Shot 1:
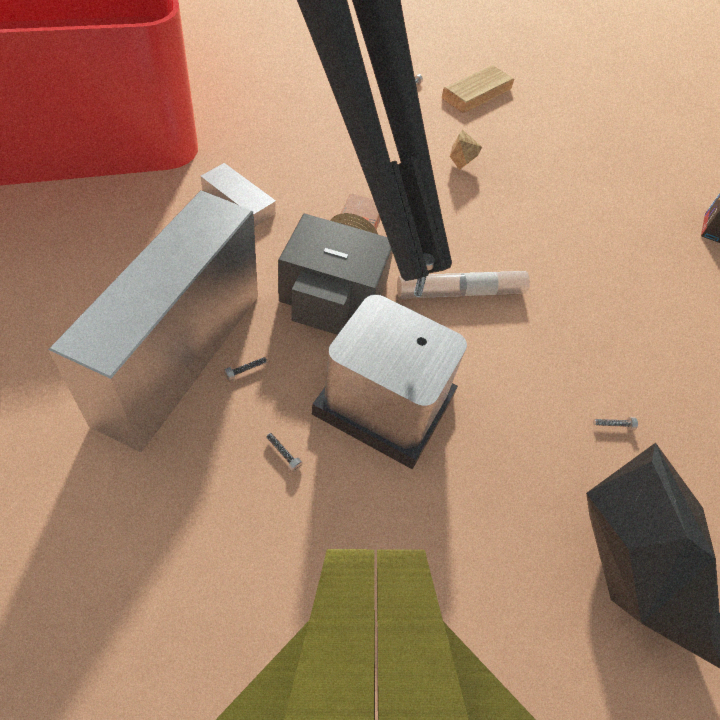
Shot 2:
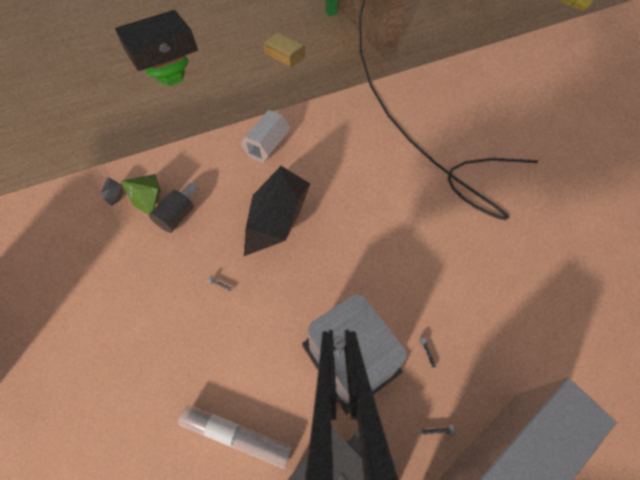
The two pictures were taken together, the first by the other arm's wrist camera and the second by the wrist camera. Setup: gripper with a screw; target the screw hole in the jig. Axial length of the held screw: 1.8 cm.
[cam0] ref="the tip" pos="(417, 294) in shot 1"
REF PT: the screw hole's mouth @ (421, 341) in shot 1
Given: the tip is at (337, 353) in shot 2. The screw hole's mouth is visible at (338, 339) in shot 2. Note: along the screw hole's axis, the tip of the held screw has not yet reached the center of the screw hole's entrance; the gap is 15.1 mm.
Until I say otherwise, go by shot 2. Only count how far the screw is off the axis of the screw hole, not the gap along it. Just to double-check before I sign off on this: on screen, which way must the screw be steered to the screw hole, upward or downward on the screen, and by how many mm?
Upward, 10.6 mm

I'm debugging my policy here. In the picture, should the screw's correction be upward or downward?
Upward

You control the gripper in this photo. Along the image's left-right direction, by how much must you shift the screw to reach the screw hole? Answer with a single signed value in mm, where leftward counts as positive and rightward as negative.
-1.4 mm

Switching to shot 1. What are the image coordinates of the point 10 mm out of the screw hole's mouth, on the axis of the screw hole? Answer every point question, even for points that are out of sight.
(426, 325)

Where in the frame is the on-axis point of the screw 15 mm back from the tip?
(425, 265)

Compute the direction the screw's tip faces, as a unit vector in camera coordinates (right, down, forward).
[-0.10, 0.57, 0.82]

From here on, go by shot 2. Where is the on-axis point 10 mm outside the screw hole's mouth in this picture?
(339, 334)

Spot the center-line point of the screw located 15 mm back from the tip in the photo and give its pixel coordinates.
(339, 344)

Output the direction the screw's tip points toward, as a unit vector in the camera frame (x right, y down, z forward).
[0.00, 0.51, 0.86]

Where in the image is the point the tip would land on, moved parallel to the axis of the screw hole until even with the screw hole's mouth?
(336, 360)

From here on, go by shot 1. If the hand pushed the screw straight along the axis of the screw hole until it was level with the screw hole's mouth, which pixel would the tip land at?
(410, 319)

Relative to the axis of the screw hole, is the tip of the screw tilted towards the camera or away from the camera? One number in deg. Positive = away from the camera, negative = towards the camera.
0.0

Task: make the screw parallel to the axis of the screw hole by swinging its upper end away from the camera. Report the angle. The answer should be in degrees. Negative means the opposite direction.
0.0
